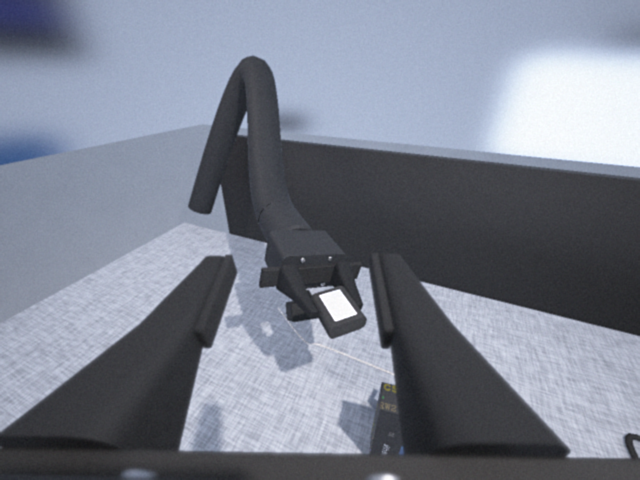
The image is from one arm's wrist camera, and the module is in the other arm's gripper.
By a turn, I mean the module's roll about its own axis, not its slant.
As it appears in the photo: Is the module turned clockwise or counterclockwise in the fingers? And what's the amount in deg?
counterclockwise, 13°
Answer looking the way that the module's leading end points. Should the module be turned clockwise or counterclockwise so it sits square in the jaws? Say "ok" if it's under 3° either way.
counterclockwise
